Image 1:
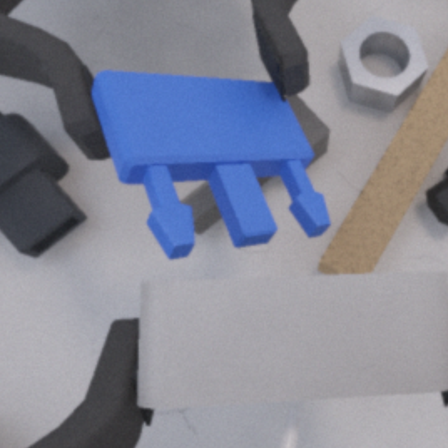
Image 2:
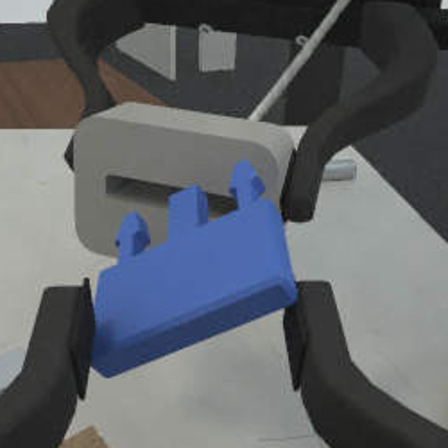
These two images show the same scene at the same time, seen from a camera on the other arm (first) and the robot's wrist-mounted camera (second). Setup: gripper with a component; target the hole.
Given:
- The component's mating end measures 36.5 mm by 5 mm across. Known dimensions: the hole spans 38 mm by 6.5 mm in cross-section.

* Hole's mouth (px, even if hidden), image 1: [292, 279]
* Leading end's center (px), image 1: [257, 240]
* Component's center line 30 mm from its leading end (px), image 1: [207, 119]
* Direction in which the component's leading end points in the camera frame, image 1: [0.42, 0.83, -0.37]
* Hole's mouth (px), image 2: [174, 198]
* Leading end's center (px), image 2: [188, 195]
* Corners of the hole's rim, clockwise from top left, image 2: [105, 173], [249, 200], [247, 225], [105, 197]
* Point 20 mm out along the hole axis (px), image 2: [138, 229]
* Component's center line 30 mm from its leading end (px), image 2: [188, 294]
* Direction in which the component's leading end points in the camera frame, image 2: [-0.09, -0.59, 0.80]
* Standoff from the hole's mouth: 7 mm
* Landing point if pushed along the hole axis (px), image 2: [200, 185]
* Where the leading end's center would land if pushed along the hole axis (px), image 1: [257, 280]

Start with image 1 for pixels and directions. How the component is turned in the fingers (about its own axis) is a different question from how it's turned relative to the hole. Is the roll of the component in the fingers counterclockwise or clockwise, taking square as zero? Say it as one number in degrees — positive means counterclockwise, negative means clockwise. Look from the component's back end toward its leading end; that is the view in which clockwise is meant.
30

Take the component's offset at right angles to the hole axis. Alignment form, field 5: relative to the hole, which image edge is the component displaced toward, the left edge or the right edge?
Left edge

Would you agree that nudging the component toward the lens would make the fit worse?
Yes

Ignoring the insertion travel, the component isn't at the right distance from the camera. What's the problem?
It's too close to the camera.

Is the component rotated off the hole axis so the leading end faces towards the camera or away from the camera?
Towards

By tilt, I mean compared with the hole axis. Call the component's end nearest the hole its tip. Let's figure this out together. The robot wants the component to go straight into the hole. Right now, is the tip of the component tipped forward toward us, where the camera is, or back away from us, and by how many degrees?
Forward toward us, 18 degrees.

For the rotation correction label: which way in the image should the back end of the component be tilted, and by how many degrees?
Right, 20°

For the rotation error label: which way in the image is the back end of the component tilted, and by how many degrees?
Left, 20°

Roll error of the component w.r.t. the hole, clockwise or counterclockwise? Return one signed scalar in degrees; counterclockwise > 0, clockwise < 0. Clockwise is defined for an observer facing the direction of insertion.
30
